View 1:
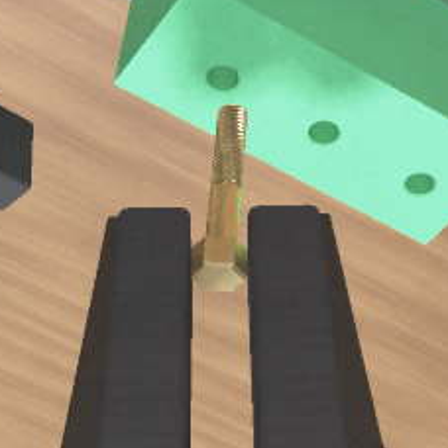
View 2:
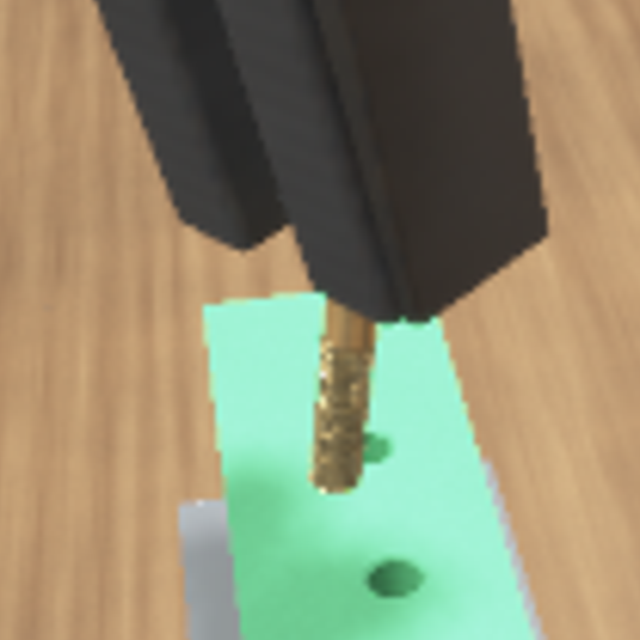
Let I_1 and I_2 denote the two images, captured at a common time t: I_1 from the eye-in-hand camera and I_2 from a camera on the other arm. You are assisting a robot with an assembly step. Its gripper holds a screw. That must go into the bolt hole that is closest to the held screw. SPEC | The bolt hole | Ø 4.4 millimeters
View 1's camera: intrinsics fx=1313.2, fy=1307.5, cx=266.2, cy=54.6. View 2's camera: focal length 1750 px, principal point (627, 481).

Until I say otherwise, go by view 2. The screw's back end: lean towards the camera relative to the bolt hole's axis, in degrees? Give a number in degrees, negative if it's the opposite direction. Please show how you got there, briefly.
If it were straight, the screw would be seen about 50° from end-on
It's seen about 57° from end-on
Its back end leans 57 - 50 = 7° away from the camera, so its tip points towards the camera
Answer: -7
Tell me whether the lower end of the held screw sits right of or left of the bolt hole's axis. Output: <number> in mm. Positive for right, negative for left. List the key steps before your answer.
Tip at (334, 481), bolt hole at (395, 576)
Gap along the axis ≈ 10.6 mm
Pushed straight in, it lands at (347, 583)
Its miss has a component of 48.0 px left
Scale that way ≈ 12.82 px/mm
Offset = 48.0 / 12.82 = 3.7 mm
Answer: -3.7
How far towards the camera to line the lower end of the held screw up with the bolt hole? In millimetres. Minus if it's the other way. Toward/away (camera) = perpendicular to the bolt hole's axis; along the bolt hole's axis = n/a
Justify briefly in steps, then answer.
View 2: tip at (334, 481), bolt hole at (395, 576)
View 1: tip at (232, 112), bolt hole at (222, 80)
Let g be the gap along the axis, d the offset away from view 2's camera, and s the offset to the right in view 2
s ≈ -3.7 mm
In view 2 it looks 7.6 mm out along the axis: 0.73 g + 0.68 d + 0.01 s = 7.6
In view 1 it looks 1.7 mm across the axis (right is positive): 0.86 d - 0.52 s = 1.7
Solving: g = 10.7 mm, d = -0.3 mm
Answer: -0.3
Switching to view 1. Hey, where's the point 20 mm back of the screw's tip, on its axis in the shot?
(220, 245)
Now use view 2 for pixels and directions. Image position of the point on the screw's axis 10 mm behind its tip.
(346, 365)
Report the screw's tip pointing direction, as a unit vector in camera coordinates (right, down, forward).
[-0.17, 0.84, 0.52]
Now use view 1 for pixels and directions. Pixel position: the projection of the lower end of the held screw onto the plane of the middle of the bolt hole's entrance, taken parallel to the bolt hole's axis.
(237, 62)
